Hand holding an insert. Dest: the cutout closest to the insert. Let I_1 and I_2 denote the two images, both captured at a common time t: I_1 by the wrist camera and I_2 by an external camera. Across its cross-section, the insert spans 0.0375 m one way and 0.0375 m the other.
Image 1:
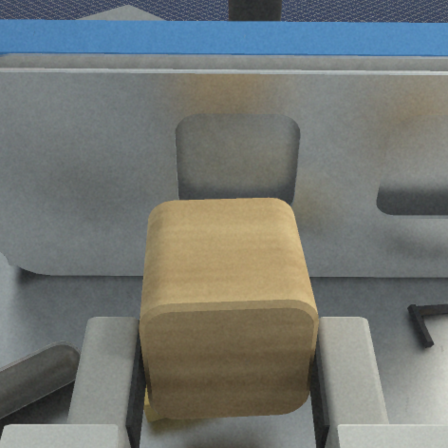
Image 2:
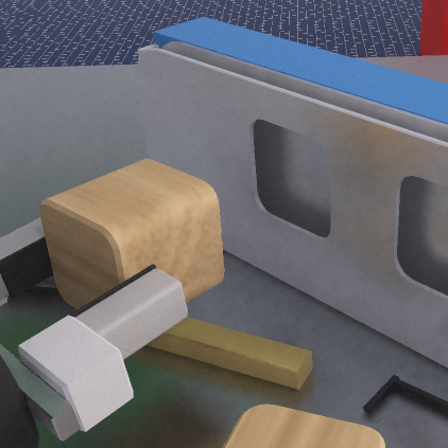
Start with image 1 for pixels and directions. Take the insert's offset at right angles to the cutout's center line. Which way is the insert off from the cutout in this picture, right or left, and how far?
Left, 4.7 mm
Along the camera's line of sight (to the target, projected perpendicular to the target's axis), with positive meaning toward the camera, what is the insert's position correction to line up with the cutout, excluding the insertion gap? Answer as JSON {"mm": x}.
{"mm": -1.6}
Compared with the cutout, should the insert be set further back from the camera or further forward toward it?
Further back
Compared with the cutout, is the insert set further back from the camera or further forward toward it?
Further forward
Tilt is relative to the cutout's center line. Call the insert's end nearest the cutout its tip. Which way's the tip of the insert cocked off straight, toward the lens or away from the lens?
Away
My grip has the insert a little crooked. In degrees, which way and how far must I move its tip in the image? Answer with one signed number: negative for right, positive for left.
-3°
